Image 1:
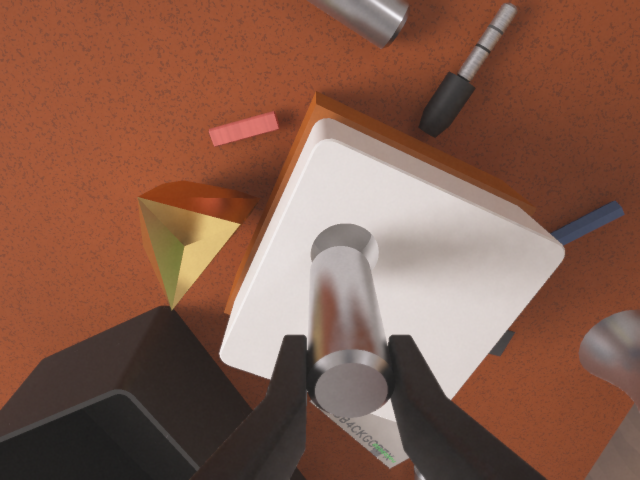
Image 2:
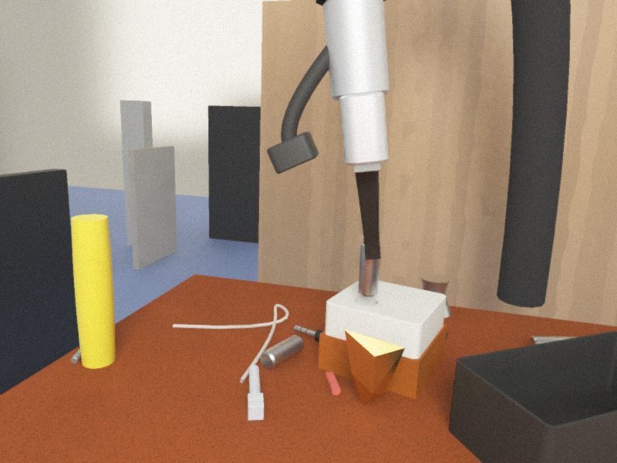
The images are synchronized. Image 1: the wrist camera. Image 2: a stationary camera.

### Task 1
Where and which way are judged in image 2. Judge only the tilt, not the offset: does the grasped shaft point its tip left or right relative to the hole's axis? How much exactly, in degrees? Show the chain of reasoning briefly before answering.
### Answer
Tip at (367, 293)
30 mm back along its center line: (369, 262)
If it were straight, that would be at (369, 262)
The difference has a component of 0.3 px left
At about 1.1 px/mm, that's 0.3 / 1.1 = 0.3 mm
Its tail end leans asin(0.3 / 30) = 1° that way, so its tip points right
So: Right, 1°
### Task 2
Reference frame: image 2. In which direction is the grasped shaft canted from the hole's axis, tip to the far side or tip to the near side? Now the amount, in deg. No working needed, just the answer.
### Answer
0°
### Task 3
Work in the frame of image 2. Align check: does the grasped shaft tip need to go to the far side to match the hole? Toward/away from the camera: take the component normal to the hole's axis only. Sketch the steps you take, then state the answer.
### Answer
Image 2: tip at (367, 293), hole at (366, 301)
Image 1: tip at (339, 270), hole at (344, 254)
Let g be the gap along the axis, d the offset away from image 2's camera, and s the offset to the right in image 2
s ≈ 1.1 mm
In image 2 it looks 7.2 mm out along the axis: 0.93 g + 0.36 d = 7.2
In image 1 it looks -2.0 mm across the axis (right is positive): 0.98 d - 0.2 s = -2.0
Solving: g = 8.4 mm, d = -1.8 mm
So: Yes
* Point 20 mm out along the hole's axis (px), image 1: (349, 288)
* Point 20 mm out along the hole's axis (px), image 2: (367, 281)
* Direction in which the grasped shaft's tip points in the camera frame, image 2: [-0.02, 0.97, 0.23]
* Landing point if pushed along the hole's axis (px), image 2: (367, 302)
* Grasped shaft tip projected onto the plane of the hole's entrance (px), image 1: (338, 257)
